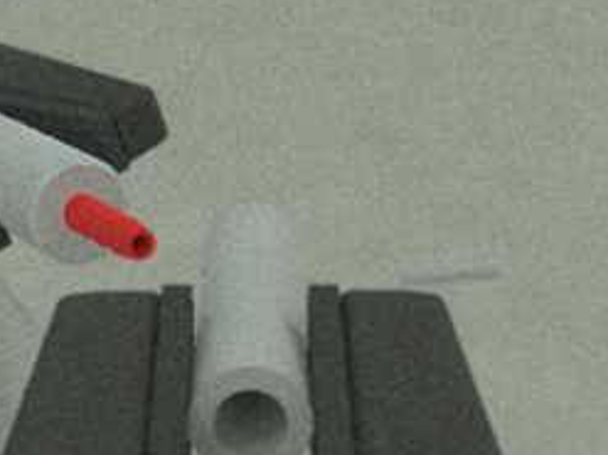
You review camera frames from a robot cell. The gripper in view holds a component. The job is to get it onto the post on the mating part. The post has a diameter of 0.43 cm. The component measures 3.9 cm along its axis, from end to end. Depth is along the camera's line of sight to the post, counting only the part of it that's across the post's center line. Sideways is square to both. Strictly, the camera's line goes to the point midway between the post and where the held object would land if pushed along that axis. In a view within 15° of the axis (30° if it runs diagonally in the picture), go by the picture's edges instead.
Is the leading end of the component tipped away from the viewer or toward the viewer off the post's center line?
away

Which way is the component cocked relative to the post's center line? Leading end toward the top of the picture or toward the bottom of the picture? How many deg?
16 degrees up

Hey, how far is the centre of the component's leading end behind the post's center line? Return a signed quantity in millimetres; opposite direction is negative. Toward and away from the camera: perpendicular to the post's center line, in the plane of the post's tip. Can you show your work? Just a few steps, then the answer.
Leading end at (250, 245), post at (140, 244)
Gap along the axis ≈ 24.0 mm
Pushed straight on, it lands at (127, 186)
Its miss has a component of 38.2 px toward the viewer
Scale that way ≈ 8.9 px/mm
Offset = 38.2 / 8.9 = 4.3 mm
Answer: -4.3

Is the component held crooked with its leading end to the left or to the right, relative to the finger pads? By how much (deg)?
0 degrees
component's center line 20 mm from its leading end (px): (250, 323)
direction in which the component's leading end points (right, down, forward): [0.03, -0.35, 0.94]
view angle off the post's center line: 30 degrees
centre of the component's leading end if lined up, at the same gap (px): (262, 311)
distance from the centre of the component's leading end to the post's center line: 6.2 mm
